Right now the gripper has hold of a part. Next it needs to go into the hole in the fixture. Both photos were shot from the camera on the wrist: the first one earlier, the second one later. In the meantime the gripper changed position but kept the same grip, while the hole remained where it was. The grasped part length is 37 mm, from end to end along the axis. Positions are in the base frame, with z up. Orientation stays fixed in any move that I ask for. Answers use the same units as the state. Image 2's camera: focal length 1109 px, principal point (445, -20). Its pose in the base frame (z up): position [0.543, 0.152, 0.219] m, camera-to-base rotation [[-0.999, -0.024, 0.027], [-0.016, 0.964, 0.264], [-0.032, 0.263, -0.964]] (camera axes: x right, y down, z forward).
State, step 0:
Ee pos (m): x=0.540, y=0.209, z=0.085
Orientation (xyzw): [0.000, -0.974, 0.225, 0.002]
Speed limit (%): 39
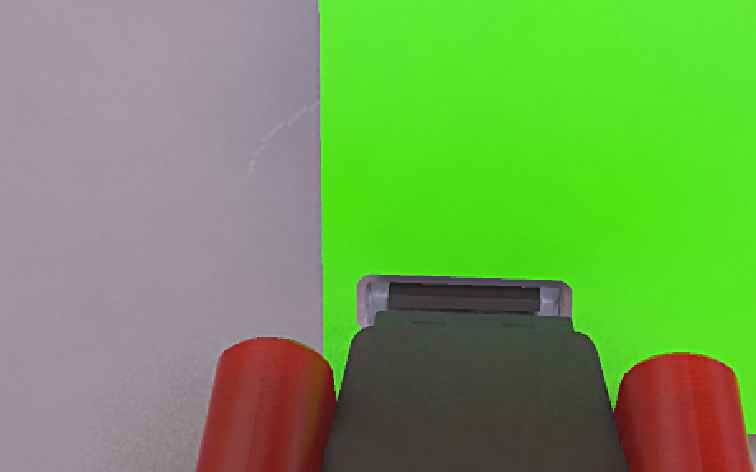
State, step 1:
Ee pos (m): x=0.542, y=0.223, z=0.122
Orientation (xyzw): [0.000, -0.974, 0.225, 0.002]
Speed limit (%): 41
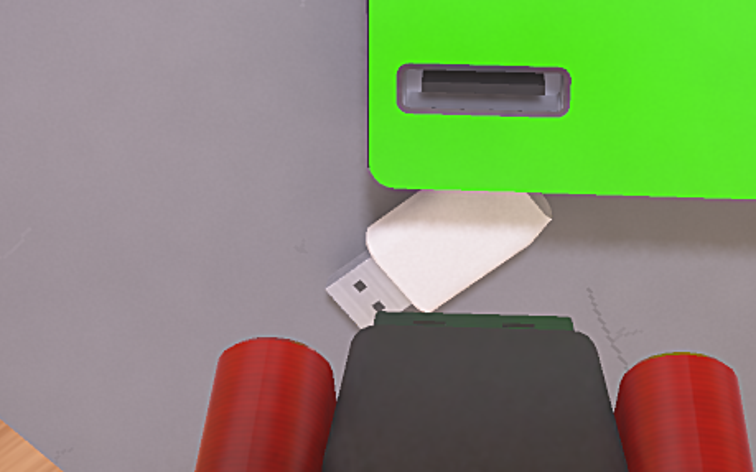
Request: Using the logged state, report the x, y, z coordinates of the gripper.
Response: x=0.542, y=0.223, z=0.122
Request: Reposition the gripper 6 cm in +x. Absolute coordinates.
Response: x=0.602, y=0.223, z=0.122
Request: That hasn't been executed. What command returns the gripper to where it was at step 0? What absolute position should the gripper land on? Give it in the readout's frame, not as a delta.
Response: x=0.540, y=0.209, z=0.085
